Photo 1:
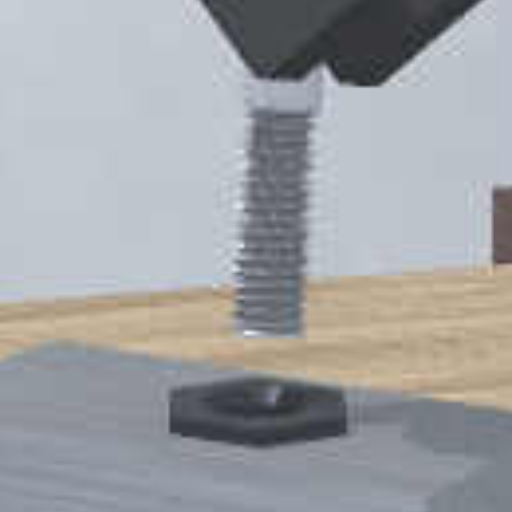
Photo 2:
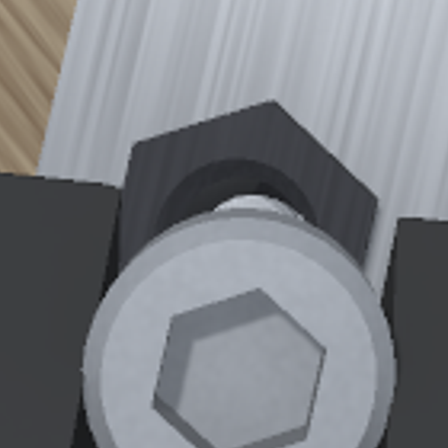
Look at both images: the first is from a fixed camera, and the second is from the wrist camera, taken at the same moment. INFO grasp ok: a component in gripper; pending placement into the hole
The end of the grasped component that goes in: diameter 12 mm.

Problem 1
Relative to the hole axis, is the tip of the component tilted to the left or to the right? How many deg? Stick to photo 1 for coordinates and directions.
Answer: left, 4°
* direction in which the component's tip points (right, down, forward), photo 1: [-0.10, 0.97, 0.23]
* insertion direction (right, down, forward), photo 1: [-0.05, 0.92, 0.38]
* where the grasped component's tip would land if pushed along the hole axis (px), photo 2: (271, 247)
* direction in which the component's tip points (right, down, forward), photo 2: [-0.08, 0.06, 1.00]
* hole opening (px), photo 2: (236, 243)
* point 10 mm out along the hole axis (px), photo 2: (216, 251)
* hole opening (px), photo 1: (257, 402)
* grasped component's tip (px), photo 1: (266, 335)
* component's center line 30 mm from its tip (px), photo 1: (279, 130)
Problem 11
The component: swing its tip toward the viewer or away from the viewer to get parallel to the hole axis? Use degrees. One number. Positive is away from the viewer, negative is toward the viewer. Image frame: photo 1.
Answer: 9
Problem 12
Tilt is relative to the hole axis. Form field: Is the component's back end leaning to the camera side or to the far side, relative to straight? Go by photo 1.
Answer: The back end leans 9° to the far side.
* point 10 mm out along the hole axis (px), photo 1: (257, 336)
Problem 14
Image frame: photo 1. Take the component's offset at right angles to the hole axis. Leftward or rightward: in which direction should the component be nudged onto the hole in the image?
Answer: Leftward
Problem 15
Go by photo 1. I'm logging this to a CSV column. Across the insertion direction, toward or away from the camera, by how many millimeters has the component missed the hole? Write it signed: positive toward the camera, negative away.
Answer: -3.3
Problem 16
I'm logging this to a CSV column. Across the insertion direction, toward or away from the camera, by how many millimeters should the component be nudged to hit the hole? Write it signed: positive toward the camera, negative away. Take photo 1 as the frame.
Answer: 3.3
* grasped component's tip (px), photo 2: (254, 255)
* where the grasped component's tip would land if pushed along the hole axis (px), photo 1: (267, 396)
